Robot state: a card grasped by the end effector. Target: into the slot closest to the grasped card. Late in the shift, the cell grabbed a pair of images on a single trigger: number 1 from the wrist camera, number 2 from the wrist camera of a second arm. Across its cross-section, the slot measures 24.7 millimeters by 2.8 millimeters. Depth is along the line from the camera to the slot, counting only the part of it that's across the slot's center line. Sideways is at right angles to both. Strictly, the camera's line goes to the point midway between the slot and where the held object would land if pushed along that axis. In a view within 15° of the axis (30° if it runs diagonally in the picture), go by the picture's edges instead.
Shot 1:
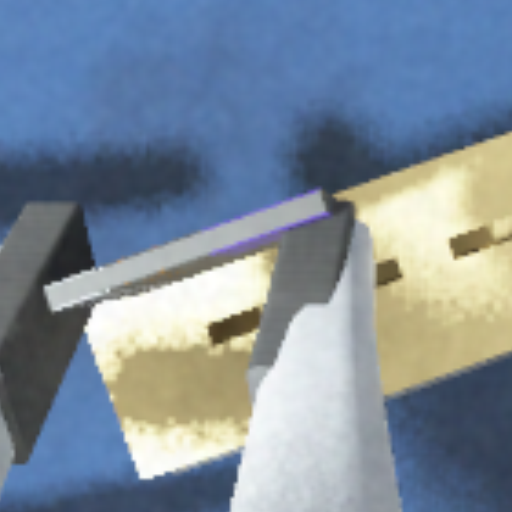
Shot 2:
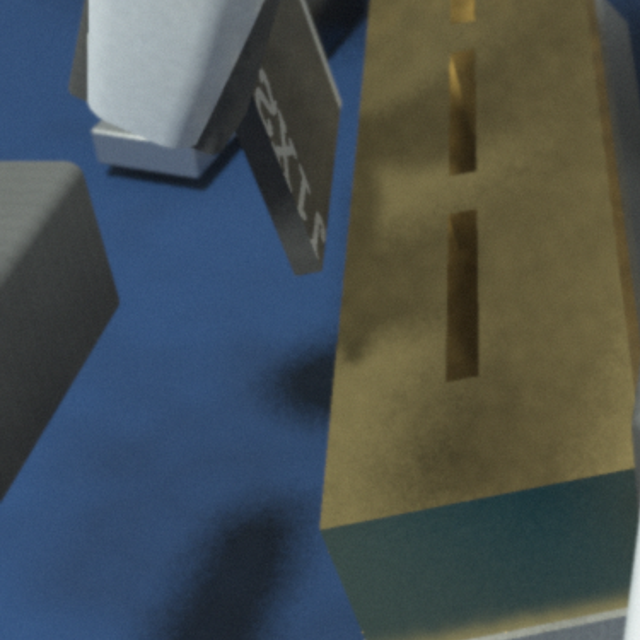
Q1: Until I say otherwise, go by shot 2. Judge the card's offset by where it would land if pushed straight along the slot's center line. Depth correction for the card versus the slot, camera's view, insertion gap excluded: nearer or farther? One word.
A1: farther
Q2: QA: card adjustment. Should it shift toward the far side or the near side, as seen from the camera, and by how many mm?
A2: Far side, 1.5 mm
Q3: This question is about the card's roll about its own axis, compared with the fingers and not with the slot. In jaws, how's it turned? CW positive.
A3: -19.0°
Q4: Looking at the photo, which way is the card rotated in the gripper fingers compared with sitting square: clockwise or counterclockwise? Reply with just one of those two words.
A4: counterclockwise
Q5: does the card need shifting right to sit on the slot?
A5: yes
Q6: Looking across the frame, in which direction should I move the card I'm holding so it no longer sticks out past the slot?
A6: To the right.
